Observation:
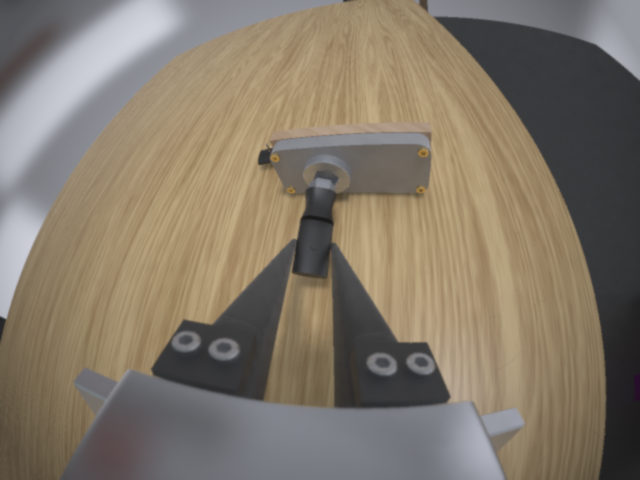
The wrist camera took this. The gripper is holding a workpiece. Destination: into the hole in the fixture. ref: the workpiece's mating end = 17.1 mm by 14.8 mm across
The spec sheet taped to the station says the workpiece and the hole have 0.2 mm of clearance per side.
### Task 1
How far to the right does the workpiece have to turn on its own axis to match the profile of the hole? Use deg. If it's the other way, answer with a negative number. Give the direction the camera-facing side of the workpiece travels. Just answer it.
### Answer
-22

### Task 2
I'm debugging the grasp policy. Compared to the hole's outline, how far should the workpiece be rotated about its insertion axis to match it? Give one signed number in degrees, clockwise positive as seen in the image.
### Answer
-22°

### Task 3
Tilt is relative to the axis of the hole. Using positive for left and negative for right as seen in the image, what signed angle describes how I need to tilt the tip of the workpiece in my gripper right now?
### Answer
-4°

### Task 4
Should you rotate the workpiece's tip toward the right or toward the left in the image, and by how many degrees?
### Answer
Toward the right, 4°

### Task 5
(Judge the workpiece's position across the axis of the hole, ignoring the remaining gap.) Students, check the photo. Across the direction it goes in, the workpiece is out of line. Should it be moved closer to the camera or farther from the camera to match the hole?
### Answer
Farther

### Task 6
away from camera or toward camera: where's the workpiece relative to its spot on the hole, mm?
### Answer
toward camera, 4 mm

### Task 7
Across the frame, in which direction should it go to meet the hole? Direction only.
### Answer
right

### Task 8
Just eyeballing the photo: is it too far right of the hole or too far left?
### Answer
It's too far left.

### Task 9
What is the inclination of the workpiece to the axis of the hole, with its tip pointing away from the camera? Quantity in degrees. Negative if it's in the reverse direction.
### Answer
-4

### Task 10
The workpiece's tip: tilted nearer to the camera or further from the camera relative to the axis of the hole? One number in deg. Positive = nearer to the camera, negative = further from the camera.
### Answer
4

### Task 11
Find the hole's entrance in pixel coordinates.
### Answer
(326, 179)

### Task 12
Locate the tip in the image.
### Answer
(322, 185)

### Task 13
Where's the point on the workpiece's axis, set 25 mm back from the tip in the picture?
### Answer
(317, 219)

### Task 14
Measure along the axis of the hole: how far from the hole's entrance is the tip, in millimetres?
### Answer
9 mm

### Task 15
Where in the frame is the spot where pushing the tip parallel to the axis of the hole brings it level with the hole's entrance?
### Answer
(324, 175)
